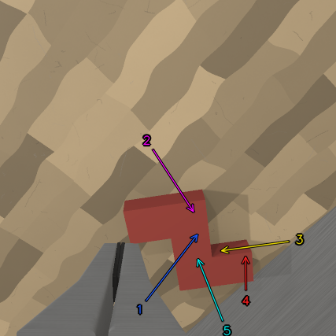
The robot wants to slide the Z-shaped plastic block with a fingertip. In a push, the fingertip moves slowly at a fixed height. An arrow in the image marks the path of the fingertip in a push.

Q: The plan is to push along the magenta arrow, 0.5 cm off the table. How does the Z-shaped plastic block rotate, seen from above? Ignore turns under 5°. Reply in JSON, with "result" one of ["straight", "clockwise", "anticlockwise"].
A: {"result": "clockwise"}
